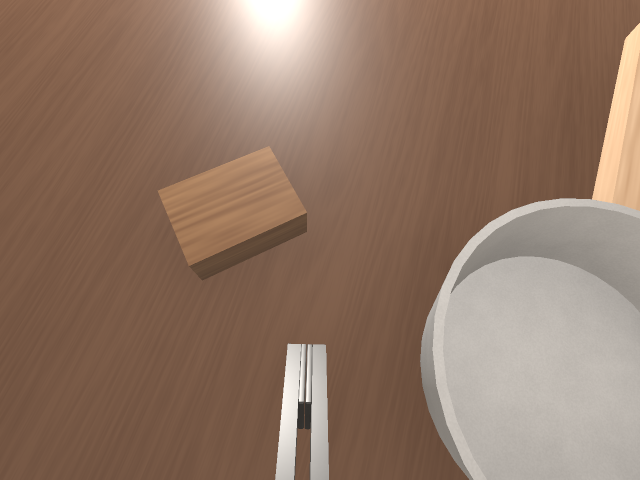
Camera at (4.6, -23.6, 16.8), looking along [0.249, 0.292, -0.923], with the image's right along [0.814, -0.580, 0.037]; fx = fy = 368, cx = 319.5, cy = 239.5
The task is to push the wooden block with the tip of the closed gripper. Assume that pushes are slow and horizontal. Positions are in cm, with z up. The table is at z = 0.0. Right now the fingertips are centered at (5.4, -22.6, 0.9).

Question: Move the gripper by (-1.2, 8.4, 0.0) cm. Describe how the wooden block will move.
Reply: It slides, and turns clockwise by about 50° (seen from above).

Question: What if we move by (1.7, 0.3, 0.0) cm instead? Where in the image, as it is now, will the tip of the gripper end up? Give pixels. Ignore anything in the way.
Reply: (334, 326)
